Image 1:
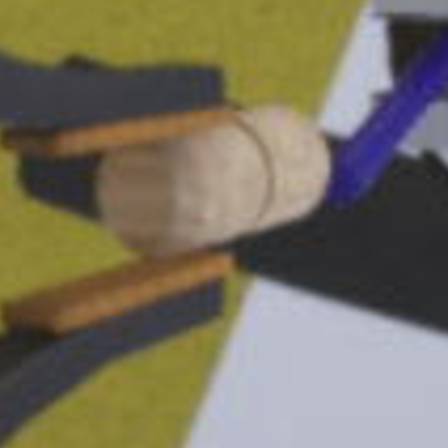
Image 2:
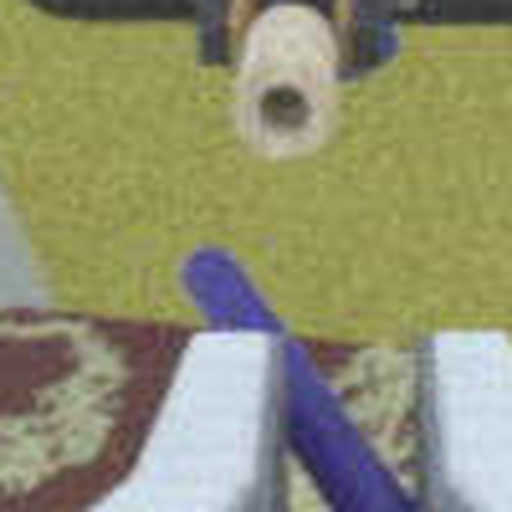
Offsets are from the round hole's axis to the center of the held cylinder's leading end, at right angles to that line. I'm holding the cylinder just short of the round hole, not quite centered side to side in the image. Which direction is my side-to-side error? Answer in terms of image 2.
Leftward.

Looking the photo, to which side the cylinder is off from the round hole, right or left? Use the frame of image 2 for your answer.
Left

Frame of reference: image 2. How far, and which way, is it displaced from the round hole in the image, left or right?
4 mm left

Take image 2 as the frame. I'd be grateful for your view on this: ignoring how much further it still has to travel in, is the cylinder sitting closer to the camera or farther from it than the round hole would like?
farther

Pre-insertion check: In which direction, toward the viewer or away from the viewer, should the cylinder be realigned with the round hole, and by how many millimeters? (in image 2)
Toward the viewer, 8 mm

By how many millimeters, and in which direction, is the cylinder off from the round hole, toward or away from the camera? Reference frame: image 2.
8 mm away from the camera

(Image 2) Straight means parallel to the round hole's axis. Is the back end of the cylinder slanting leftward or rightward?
It slants rightward.

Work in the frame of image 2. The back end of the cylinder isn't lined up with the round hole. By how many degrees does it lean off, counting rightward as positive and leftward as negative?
+20°
